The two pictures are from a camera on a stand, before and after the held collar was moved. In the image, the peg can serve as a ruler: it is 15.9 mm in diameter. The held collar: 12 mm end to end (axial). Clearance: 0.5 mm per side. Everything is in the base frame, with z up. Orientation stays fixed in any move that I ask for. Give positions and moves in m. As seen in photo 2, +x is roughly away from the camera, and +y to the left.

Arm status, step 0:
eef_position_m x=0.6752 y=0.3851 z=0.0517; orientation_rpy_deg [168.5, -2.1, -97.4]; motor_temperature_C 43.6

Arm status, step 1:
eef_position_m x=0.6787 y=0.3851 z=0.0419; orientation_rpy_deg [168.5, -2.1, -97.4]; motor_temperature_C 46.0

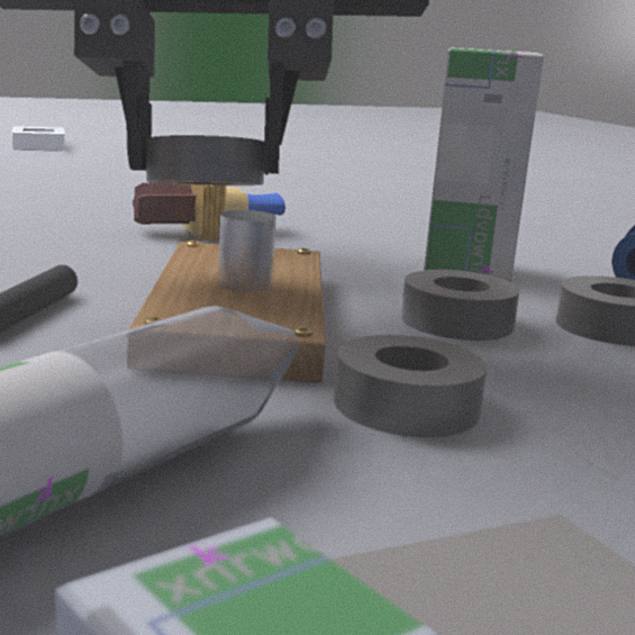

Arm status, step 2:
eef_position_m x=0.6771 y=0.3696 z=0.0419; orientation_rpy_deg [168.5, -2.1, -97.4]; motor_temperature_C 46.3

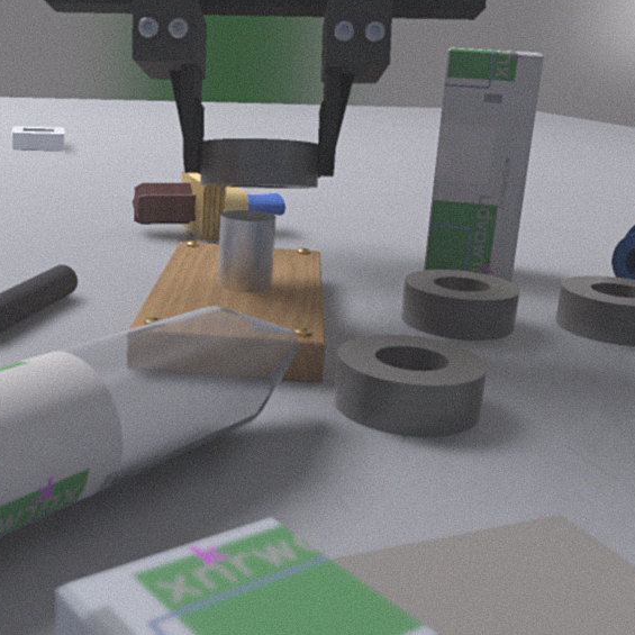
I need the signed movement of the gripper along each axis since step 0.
x=0.0019 y=-0.0155 z=-0.0098
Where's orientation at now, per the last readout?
[168.5, -2.1, -97.4]
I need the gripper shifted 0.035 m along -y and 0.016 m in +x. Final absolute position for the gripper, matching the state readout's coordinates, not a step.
x=0.6931 y=0.3346 z=0.0419
